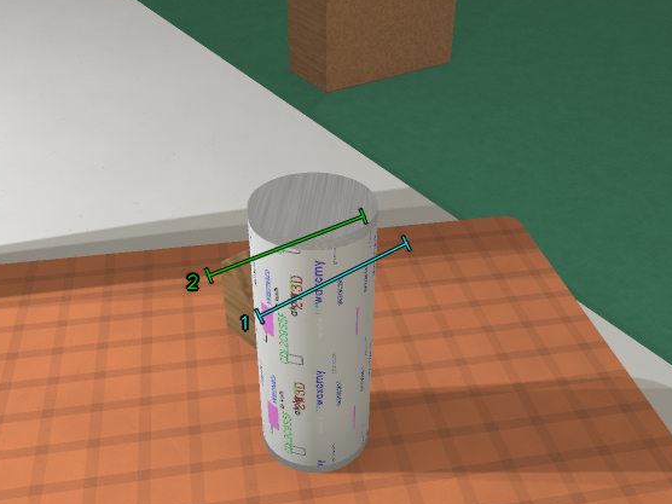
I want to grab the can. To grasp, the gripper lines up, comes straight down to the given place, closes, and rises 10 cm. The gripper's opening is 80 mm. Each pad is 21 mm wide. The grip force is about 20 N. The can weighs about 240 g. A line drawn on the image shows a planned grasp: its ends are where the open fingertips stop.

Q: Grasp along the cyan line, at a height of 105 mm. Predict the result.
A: It's held firmly, and lifts cleanly.
